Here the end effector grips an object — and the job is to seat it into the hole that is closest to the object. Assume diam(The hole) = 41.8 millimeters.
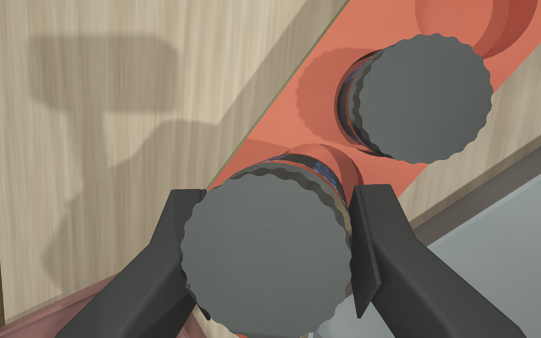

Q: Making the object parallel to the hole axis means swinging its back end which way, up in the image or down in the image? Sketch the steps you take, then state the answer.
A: Leading end at (294, 203)
50 mm back along its center line: (265, 253)
If it were straight, that would be at (287, 270)
The difference has a component of 15.2 px up in the image
At about 4.4 px/mm, that's 15.2 / 4.4 = 3.5 mm
Its back end leans asin(3.5 / 50) = 4° that way, so its leading end points down in the image
=> down
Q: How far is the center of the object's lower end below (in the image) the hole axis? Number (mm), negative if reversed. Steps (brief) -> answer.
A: Leading end at (294, 203), hole at (313, 193)
Gap along the axis ≈ 17.5 mm
Pushed straight in, it lands at (295, 191)
Its miss has a component of 1.3 px up in the image
Scale that way ≈ 2.31 px/mm
Offset = 1.3 / 2.31 = 0.6 mm
=> -0.6
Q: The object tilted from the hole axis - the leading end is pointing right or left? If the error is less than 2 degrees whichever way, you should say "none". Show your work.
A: Leading end at (294, 203)
50 mm back along its center line: (265, 253)
If it were straight, that would be at (287, 270)
The difference has a component of 22.1 px left
At about 4.72 px/mm, that's 22.1 / 4.72 = 4.7 mm
Its back end leans asin(4.7 / 50) = 5° that way, so its leading end points right
=> right
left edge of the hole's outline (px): (264, 191)
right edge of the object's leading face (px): (340, 205)
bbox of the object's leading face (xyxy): [250, 158, 340, 246]
